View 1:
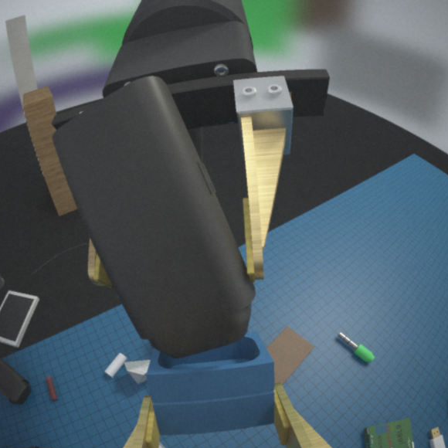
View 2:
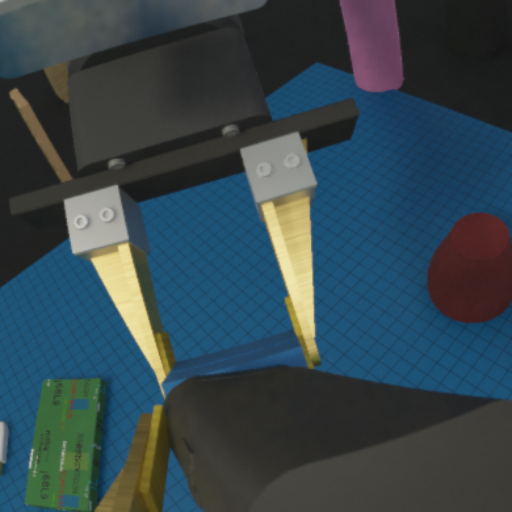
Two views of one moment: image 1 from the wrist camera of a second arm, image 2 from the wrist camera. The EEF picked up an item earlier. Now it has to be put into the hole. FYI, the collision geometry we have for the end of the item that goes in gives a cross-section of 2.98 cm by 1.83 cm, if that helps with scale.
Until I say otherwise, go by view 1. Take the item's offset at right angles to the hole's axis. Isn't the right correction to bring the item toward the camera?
No
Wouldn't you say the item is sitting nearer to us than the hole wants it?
Yes
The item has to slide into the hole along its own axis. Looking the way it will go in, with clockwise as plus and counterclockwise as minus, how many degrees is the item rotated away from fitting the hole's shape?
+12°
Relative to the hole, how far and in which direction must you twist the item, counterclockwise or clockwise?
Twist it 12° counterclockwise.
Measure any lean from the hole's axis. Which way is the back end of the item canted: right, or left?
It's canted left.
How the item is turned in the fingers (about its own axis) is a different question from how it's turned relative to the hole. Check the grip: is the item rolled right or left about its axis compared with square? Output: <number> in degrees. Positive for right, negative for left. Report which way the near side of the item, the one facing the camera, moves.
1
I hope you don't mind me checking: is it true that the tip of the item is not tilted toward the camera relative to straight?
Yes
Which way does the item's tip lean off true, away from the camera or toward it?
Away
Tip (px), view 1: (208, 337)
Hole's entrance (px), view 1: (208, 351)
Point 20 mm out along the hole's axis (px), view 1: (201, 289)
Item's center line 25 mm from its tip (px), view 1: (171, 260)
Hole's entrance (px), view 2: (245, 410)
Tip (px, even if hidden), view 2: (237, 406)
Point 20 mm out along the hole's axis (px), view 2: (243, 442)
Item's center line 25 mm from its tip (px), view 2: (273, 429)
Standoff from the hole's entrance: 6.4 mm
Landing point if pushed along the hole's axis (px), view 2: (238, 397)
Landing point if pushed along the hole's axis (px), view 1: (210, 356)
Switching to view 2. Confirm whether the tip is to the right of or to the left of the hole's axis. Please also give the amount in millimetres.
Left, 2.0 mm
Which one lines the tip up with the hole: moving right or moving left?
Right
